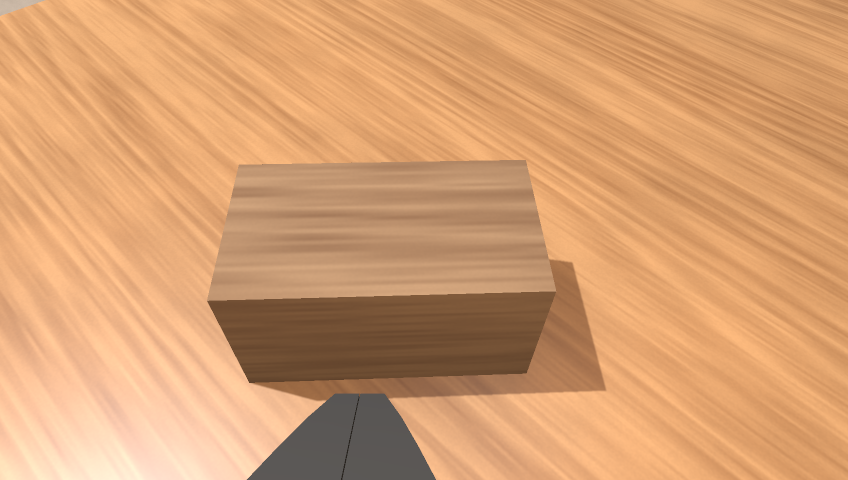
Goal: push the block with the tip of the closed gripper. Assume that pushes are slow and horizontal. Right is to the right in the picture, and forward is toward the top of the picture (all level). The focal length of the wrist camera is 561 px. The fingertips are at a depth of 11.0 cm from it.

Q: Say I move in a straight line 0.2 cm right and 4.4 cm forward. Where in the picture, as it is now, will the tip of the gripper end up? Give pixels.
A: (383, 249)

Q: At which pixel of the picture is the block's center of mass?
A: (386, 272)

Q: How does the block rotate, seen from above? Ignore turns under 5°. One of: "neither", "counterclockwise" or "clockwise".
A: neither

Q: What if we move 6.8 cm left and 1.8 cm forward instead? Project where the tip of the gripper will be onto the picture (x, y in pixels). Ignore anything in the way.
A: (52, 338)

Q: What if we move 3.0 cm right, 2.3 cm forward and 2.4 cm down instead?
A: (491, 370)

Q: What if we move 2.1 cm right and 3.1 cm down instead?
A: (458, 473)
